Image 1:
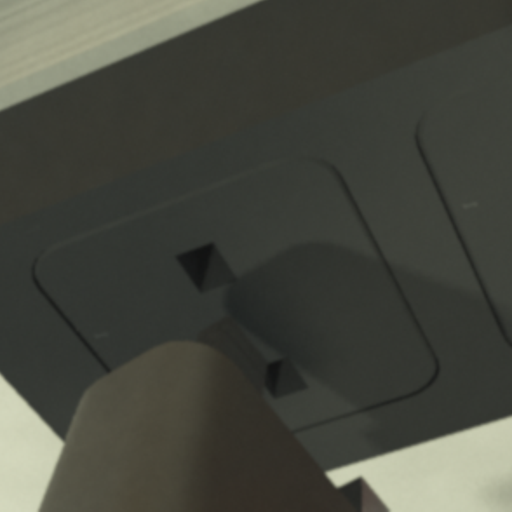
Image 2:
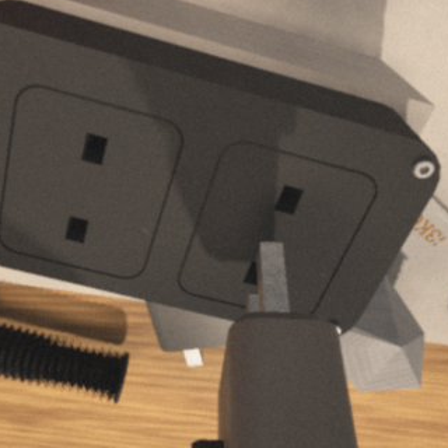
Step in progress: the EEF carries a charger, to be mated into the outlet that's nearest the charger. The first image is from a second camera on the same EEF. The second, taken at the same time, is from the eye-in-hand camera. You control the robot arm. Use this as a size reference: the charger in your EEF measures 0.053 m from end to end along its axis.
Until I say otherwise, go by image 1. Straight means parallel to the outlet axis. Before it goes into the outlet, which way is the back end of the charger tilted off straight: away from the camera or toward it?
The back end is tilted 19.0° toward the camera.
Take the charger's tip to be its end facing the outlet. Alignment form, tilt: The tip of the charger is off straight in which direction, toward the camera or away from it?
The tip is off straight by 19.0° away from the camera.
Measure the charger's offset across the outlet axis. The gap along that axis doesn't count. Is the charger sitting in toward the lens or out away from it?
in
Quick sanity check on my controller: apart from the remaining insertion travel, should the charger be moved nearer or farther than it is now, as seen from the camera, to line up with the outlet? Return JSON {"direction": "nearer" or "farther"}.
{"direction": "farther"}
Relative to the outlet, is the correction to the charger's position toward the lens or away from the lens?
Away from the lens
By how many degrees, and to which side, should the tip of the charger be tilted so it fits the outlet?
10.7° to the left
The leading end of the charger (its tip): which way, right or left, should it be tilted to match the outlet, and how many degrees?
Left, 10.7°
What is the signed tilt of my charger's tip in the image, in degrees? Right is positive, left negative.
10.7°
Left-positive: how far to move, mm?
3.9 mm
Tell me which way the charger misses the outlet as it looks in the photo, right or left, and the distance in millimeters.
Right, 3.9 millimeters
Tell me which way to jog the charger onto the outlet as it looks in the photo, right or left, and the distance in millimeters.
Left, 3.9 millimeters
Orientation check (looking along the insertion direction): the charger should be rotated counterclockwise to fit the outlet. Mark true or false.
False
